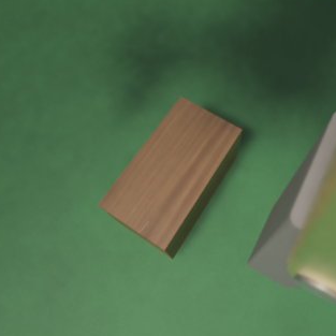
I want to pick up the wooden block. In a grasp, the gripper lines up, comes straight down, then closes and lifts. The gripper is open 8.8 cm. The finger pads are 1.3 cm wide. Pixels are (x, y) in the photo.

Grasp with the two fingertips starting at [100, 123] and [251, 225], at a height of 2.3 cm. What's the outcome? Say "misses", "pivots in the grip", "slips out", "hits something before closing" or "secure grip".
secure grip
